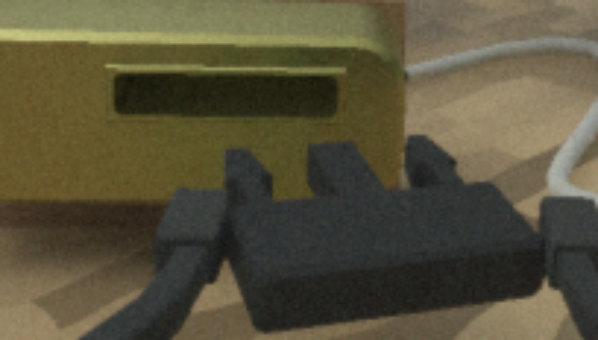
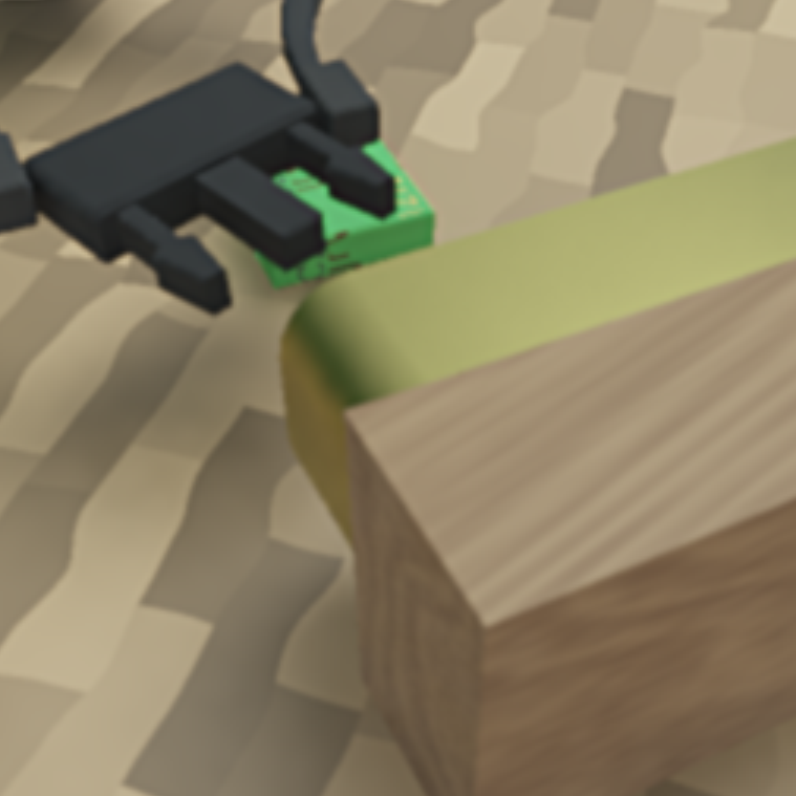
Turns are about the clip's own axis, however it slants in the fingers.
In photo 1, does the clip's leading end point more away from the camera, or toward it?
away

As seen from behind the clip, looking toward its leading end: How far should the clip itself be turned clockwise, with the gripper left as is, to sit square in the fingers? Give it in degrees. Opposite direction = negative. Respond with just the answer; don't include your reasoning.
-2
